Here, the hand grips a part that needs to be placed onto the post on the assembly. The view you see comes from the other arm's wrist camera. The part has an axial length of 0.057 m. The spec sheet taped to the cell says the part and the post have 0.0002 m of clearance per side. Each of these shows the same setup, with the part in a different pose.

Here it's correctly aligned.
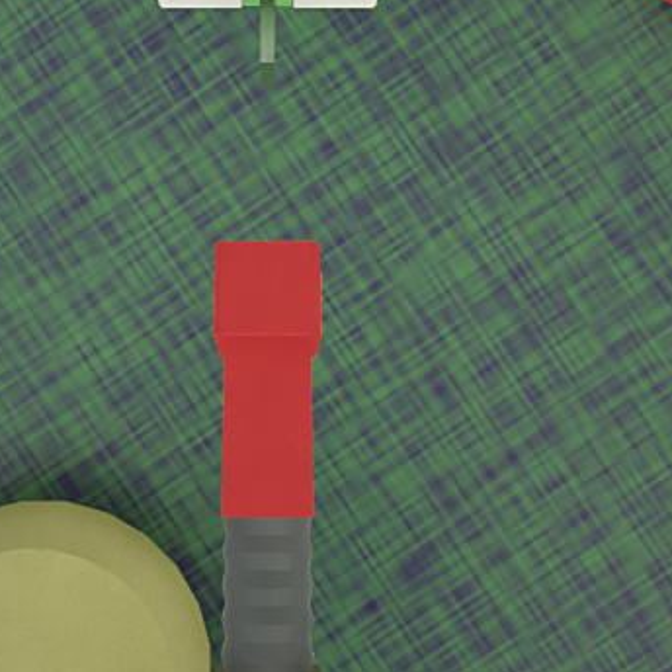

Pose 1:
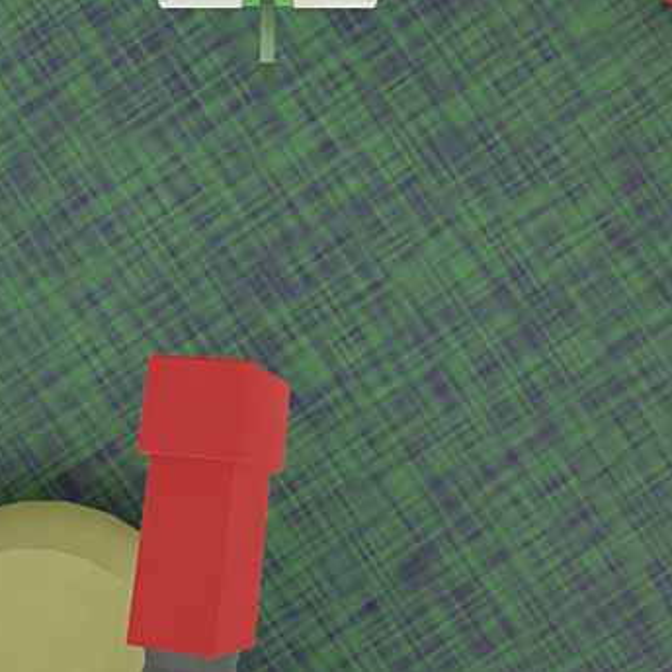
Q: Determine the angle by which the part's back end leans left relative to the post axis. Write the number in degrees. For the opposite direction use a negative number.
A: 6

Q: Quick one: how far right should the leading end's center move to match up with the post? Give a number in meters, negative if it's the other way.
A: 0.0041

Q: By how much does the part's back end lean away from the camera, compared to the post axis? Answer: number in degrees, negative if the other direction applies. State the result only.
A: 0

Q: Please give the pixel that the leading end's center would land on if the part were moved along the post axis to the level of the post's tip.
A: (227, 76)

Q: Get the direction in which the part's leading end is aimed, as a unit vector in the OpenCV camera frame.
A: [0.10, -0.94, 0.34]

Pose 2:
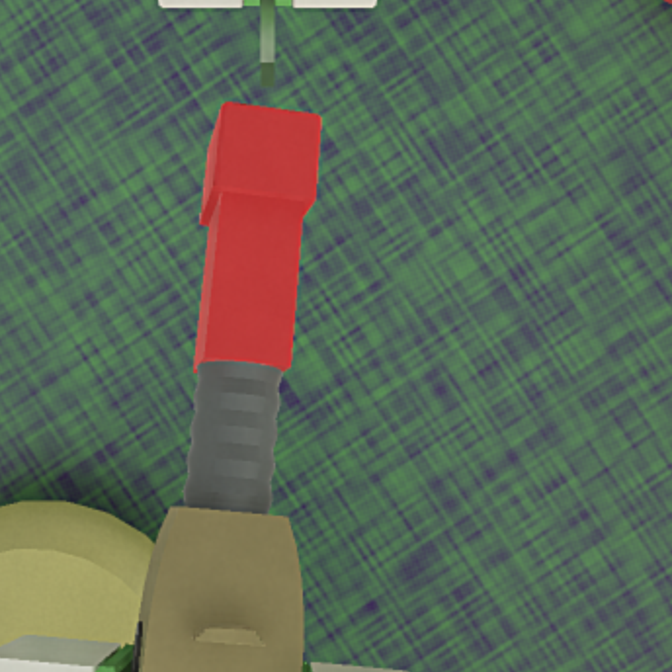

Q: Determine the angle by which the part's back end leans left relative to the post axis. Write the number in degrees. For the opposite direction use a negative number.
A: 5

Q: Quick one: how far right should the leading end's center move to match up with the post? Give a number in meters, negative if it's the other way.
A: 0.0006

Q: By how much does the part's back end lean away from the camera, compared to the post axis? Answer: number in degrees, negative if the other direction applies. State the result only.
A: 0

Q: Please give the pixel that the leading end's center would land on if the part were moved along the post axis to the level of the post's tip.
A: (262, 71)

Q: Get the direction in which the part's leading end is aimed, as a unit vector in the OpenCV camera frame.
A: [0.09, -0.94, 0.34]

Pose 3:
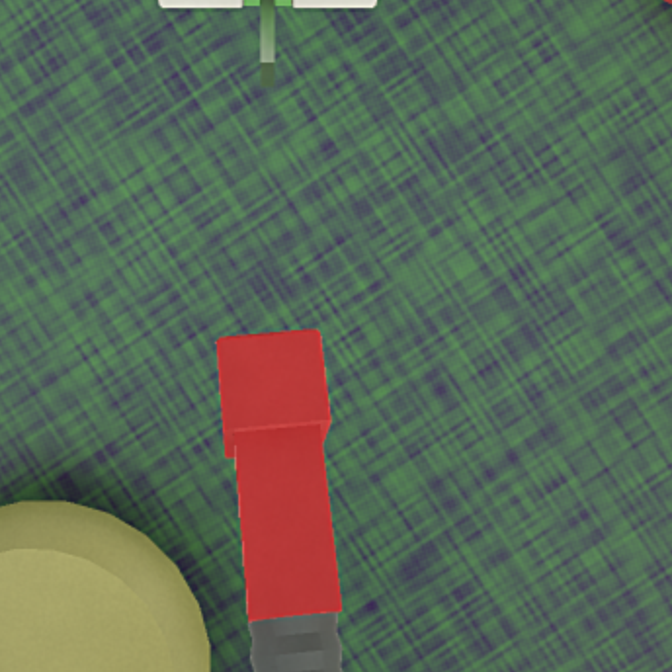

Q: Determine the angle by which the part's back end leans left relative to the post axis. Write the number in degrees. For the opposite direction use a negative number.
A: -6

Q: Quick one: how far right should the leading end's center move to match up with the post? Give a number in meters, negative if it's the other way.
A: 0.0001

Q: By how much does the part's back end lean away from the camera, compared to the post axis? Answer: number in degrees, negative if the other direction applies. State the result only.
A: -6

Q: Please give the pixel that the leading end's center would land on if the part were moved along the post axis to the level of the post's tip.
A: (266, 88)

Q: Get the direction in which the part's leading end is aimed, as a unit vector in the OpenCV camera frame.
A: [-0.10, -0.89, 0.44]

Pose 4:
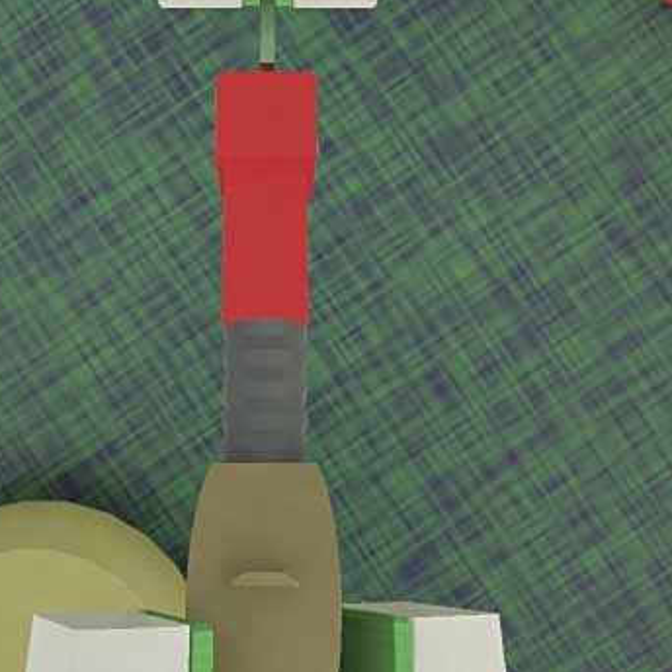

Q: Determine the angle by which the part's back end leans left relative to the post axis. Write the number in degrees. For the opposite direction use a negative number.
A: 0

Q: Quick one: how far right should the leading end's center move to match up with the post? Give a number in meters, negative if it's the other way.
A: 0.0001

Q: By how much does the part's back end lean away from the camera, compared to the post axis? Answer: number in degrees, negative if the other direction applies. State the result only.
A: 0

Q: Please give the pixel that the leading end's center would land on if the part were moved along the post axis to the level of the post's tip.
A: (266, 74)

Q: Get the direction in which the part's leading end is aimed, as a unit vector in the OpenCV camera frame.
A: [0.00, -0.94, 0.34]

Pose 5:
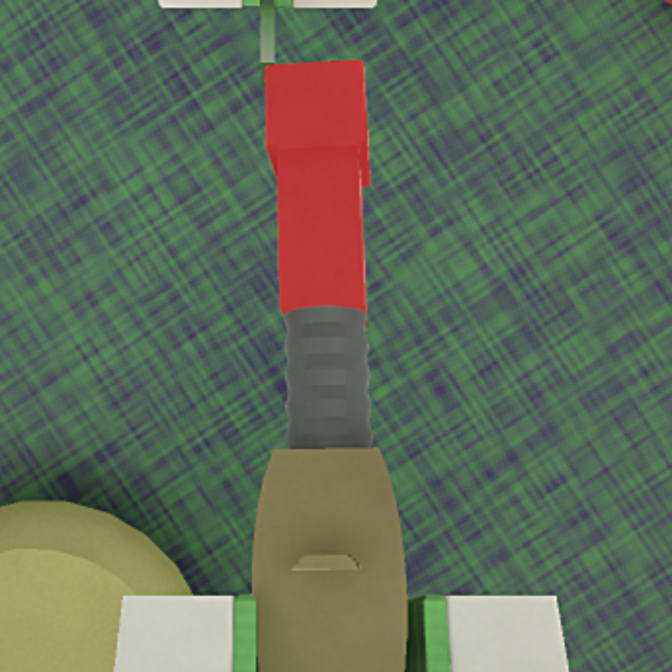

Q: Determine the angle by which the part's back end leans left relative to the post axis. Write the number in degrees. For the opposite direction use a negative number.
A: -1

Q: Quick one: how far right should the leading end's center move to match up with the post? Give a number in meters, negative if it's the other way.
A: -0.0052

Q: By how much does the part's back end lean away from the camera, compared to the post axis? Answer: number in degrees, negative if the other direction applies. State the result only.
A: 0

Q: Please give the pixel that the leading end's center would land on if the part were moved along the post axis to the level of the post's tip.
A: (318, 75)

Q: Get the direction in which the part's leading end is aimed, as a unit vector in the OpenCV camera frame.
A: [-0.01, -0.94, 0.34]

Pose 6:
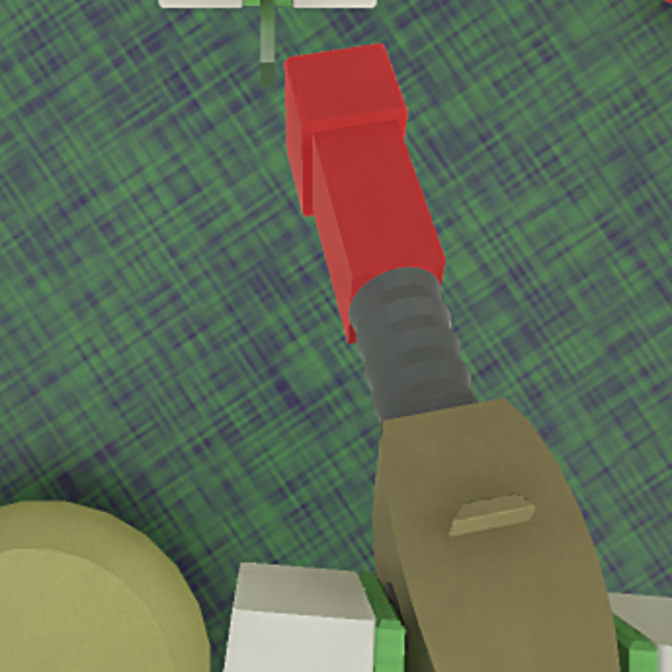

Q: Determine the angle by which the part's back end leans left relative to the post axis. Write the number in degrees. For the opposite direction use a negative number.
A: -11

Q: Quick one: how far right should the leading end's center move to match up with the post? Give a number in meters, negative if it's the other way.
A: -0.0065

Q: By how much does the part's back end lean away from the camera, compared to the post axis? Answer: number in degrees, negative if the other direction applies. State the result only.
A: -19

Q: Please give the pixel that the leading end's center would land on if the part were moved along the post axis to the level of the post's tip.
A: (331, 59)

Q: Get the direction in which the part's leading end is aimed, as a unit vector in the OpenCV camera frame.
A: [-0.18, -0.76, 0.62]
